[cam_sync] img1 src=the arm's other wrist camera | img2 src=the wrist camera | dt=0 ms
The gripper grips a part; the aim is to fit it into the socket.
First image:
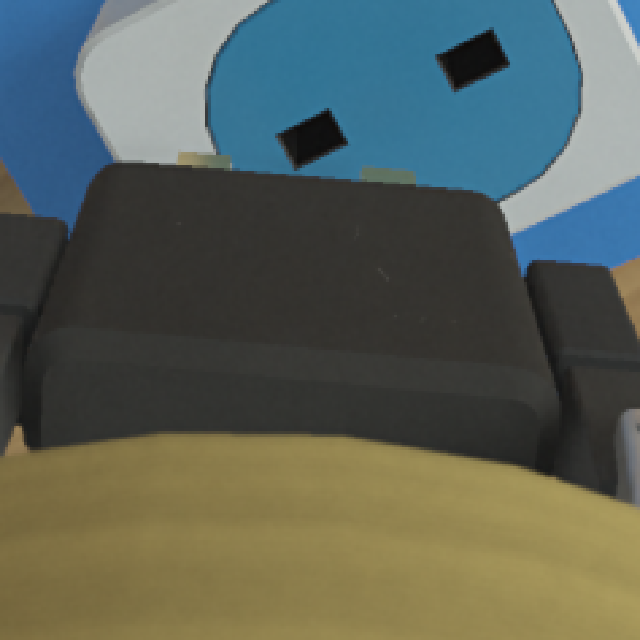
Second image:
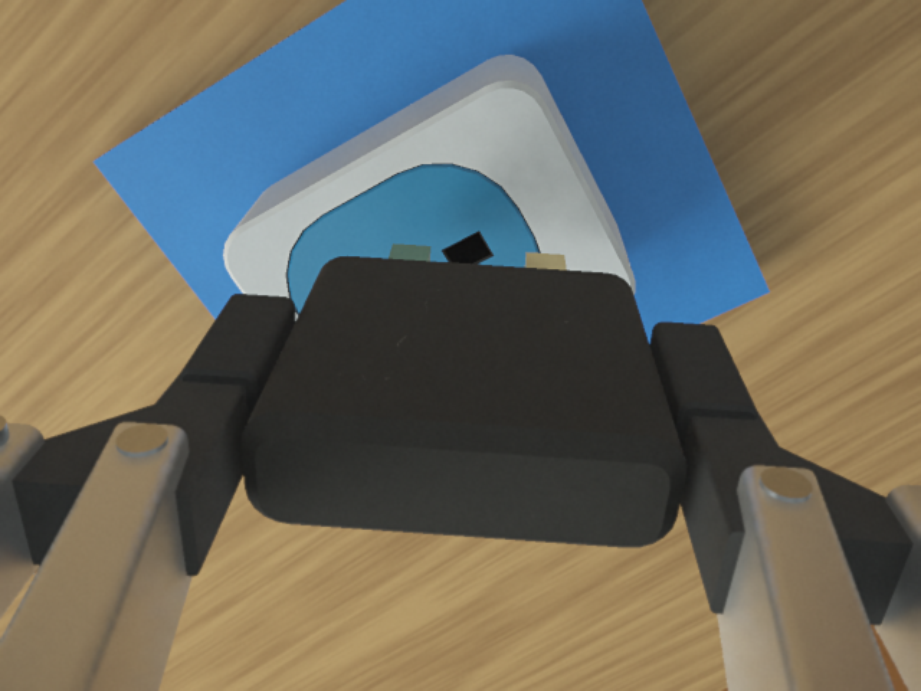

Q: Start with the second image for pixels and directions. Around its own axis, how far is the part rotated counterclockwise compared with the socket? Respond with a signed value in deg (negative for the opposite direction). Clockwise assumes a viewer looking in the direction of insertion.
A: -33
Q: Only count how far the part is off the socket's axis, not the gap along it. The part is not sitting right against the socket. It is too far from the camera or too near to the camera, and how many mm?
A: Too near to the camera, by 9.1 mm.
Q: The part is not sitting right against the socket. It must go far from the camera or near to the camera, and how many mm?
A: Far from the camera, by 9.1 mm.
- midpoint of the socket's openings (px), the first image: (391, 100)
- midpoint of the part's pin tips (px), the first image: (294, 174)
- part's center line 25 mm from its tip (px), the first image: (292, 258)
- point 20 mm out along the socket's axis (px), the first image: (399, 156)
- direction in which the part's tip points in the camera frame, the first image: [0.08, -0.34, 0.94]
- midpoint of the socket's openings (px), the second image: (414, 280)
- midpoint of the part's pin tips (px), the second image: (477, 259)
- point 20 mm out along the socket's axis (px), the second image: (402, 332)
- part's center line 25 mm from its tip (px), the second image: (472, 328)
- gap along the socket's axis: 0.73 cm
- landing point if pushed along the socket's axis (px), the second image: (479, 242)
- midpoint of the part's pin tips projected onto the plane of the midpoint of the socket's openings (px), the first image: (295, 154)
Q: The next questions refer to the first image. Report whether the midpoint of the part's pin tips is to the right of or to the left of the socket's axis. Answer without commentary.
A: left
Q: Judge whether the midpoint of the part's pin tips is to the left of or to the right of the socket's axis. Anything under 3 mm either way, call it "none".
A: left
